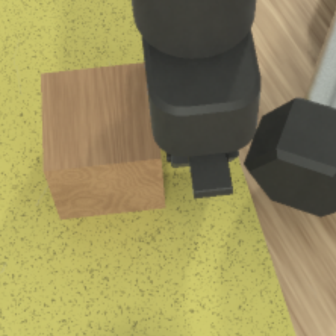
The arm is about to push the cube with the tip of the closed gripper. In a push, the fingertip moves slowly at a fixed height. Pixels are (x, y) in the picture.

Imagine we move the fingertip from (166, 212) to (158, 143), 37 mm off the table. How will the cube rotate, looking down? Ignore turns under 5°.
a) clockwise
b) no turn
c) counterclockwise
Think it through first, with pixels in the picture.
In the picture, it goes mostly up.
The center of mass is at (104, 142). Projected to the push's height, it's at (101, 129).
The push's line passes right of the center of mass.
Pushing up, right of the center of mass, turns it counterclockwise.
Answer: c
